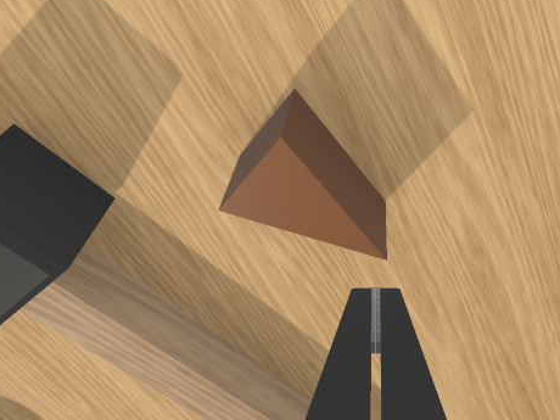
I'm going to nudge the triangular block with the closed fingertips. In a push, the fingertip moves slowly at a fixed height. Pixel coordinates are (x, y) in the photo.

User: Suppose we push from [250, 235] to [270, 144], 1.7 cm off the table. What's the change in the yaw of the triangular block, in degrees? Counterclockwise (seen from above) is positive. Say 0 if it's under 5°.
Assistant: -51
